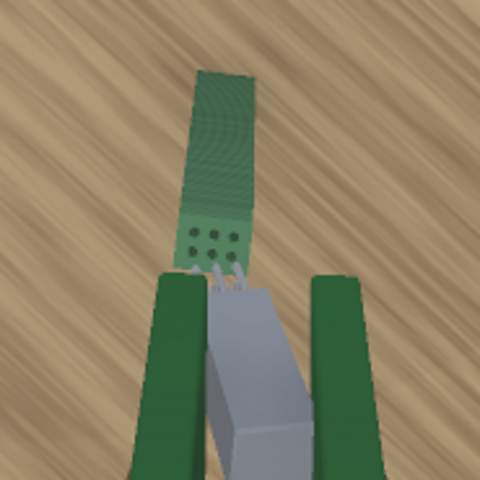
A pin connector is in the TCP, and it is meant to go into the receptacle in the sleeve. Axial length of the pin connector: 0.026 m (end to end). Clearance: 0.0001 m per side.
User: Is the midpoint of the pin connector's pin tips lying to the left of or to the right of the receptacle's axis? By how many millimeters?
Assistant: 0 mm

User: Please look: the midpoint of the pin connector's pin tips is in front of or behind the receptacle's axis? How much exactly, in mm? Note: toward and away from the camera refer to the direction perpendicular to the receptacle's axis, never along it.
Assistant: 3 mm in front

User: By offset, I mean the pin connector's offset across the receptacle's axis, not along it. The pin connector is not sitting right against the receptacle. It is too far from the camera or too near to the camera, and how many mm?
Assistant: Too near to the camera, by 3 mm.

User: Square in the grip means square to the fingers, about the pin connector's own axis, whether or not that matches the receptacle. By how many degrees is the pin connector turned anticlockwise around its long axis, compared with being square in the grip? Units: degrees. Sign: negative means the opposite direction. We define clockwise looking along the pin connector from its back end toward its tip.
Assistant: -6

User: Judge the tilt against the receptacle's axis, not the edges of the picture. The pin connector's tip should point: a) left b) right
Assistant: b

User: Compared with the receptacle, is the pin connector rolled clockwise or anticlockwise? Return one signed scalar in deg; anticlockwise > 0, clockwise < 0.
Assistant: 0

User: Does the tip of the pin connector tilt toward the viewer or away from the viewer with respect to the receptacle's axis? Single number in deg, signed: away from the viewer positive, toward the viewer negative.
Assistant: -2

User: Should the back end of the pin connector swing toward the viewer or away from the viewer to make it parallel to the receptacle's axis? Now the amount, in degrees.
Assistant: 2° toward

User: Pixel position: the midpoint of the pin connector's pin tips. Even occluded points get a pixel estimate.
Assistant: [214, 277]

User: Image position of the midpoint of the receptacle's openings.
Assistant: [212, 245]

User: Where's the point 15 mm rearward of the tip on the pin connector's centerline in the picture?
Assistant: [246, 373]

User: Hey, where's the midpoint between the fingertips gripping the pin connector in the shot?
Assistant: [258, 370]

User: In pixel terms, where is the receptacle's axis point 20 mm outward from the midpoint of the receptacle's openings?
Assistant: [204, 357]

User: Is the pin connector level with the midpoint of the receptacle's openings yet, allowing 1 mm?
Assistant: No

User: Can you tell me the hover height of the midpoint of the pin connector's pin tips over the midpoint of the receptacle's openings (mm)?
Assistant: 11

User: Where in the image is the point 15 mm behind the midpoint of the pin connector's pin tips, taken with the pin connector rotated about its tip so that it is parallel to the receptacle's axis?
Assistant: [208, 370]

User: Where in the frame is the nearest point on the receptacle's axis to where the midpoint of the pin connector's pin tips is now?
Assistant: [208, 303]

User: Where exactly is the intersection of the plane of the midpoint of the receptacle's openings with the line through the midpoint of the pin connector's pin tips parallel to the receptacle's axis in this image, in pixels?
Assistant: [218, 222]

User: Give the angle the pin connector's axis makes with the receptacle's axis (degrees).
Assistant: 16

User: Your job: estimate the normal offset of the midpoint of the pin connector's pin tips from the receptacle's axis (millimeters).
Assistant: 3
